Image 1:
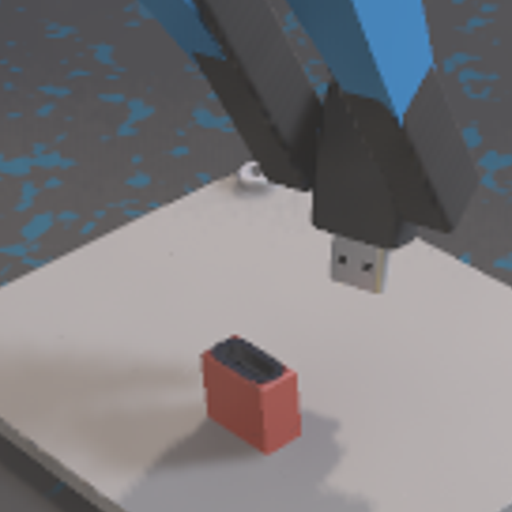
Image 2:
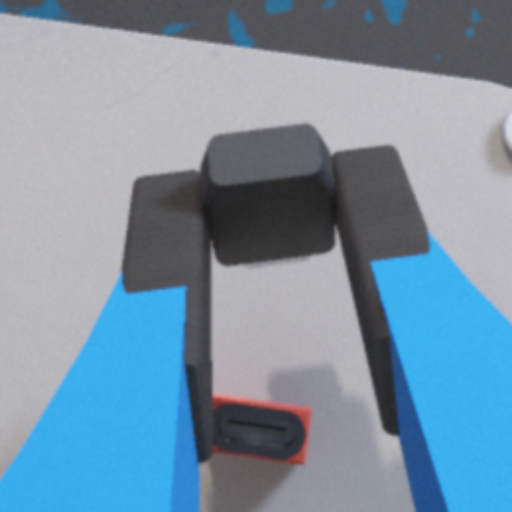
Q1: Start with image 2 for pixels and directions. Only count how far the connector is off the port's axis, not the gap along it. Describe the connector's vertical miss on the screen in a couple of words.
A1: Too far up
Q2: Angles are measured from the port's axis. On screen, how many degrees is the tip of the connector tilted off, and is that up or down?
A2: 16.0°, down
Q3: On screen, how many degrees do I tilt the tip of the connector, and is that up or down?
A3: 16.0°, up
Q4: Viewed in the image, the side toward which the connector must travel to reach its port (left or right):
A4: Left
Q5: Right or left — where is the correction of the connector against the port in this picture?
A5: Left
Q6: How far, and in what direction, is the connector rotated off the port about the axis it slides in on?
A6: 15.2 degrees counterclockwise
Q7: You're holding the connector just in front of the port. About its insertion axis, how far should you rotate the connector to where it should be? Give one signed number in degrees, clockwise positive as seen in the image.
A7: +15.2°
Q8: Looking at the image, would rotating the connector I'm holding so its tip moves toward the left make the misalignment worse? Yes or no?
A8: No
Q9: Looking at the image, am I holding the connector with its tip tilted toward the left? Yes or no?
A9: No
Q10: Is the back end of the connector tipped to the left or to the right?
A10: left
